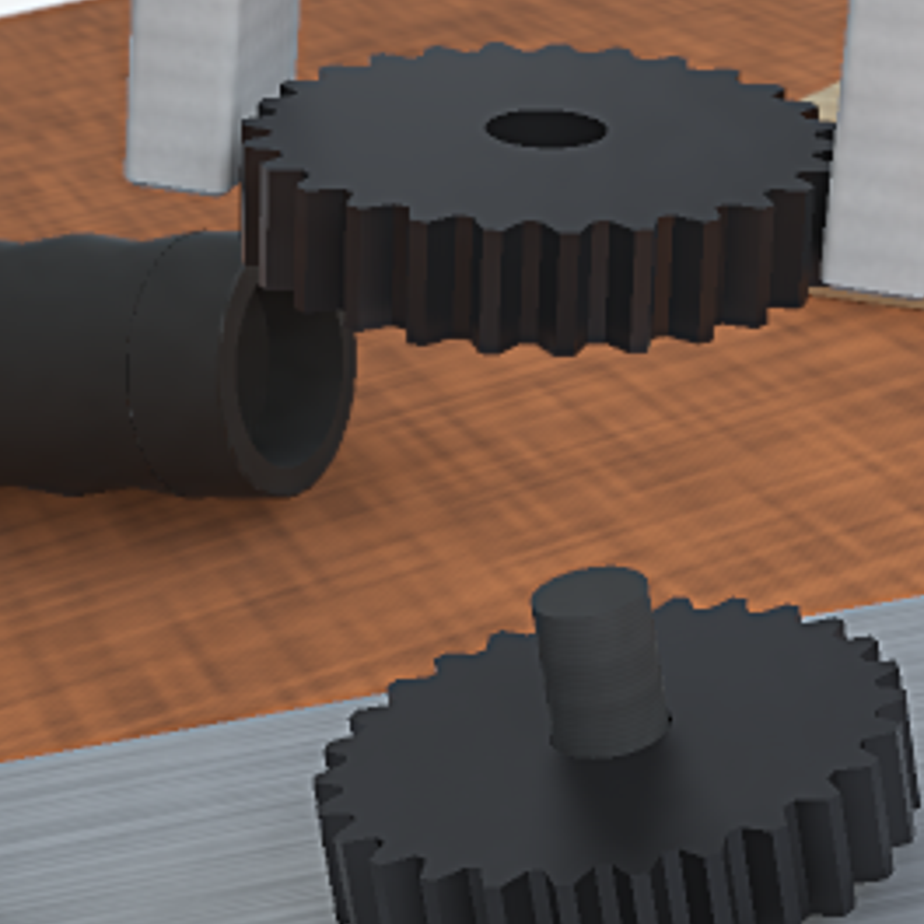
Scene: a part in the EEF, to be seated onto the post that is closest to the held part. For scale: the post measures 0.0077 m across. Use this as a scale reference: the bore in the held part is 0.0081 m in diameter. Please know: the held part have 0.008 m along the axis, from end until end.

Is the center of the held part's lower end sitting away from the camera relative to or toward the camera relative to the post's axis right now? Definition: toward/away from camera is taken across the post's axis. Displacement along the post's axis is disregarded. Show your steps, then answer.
Lower end at (542, 242), post at (589, 591)
Gap along the axis ≈ 21.6 mm
Pushed straight on, it lands at (589, 543)
Its miss has a component of 47.7 px away from the camera
Scale that way ≈ 5.99 px/mm
Offset = 47.7 / 5.99 = 8.0 mm
=> Away
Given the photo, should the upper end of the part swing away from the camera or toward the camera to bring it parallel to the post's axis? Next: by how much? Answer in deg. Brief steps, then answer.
If it were straight, the part would be seen about 73° from end-on
It's seen about 70° from end-on
Its upper end leans 73 - 70 = 3° toward the camera, so its lower end points away from the camera
=> Away, 3 degrees
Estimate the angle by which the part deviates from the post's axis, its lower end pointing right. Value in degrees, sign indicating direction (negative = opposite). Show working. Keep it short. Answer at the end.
Lower end at (542, 242)
10 mm back along its center line: (547, 99)
If it were straight, that would be at (519, 98)
The difference has a component of 27.7 px right
At about 15.33 px/mm, that's 27.7 / 15.33 = 1.8 mm
Its upper end leans asin(1.8 / 10) = 10° that way, so its lower end points left
=> -10
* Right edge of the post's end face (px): (647, 580)
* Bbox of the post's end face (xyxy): [530, 566, 647, 618]
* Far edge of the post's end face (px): (585, 568)
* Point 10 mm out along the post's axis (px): (566, 449)
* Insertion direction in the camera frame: [0.13, 0.97, 0.22]
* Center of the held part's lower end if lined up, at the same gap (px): (539, 280)
